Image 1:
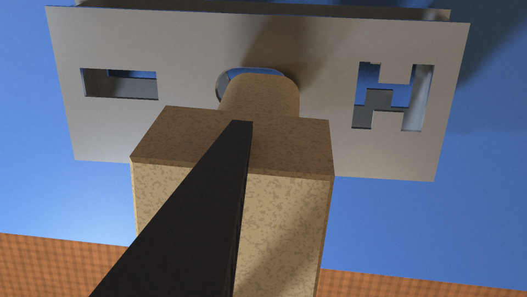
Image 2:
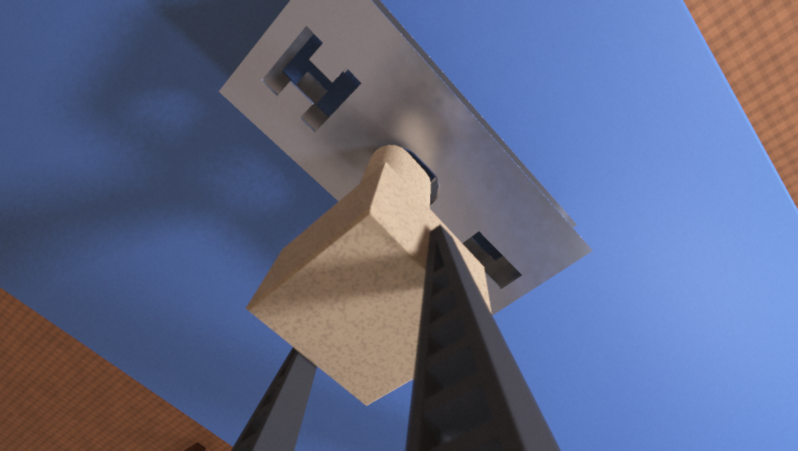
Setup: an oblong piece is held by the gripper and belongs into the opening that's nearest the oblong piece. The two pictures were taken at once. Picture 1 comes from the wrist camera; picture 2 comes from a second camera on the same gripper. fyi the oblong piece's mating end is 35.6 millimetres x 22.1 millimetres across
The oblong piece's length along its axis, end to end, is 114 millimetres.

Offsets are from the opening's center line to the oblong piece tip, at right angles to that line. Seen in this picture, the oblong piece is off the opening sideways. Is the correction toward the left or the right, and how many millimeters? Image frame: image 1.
Toward the left, 5.4 mm
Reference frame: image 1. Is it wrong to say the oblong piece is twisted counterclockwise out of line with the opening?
Yes
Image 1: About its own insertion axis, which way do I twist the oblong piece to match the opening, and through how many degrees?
Counterclockwise, through 2.2 degrees.
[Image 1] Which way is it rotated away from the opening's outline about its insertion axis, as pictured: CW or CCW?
CW
